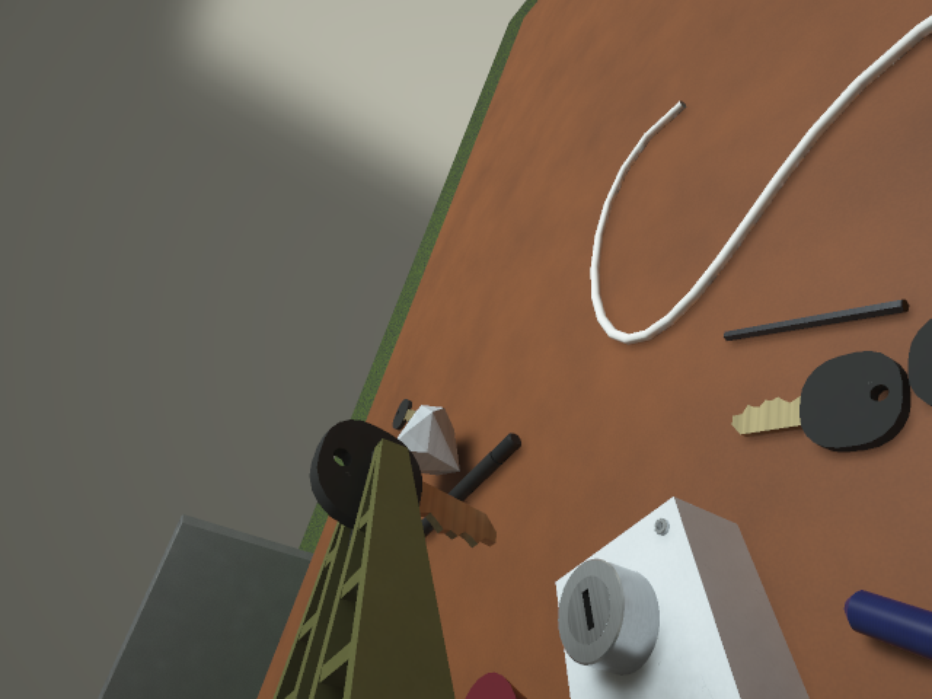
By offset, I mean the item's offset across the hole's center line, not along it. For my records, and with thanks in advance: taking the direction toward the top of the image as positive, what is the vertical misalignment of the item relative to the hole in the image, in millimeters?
+7.7 mm
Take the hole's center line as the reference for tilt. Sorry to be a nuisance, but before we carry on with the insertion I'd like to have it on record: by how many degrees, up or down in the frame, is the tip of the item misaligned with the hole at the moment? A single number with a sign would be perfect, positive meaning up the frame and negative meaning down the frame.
-6°
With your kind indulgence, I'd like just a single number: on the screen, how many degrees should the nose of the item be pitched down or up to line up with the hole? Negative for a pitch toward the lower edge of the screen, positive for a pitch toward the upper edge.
+6°
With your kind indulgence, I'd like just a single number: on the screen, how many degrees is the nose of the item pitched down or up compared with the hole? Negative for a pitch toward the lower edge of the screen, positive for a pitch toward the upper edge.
-6°
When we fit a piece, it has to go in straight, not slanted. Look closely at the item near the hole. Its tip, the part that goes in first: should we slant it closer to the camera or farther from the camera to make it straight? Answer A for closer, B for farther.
A
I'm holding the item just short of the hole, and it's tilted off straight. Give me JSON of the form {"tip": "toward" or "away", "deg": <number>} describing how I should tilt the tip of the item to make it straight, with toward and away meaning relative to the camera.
{"tip": "toward", "deg": 2}
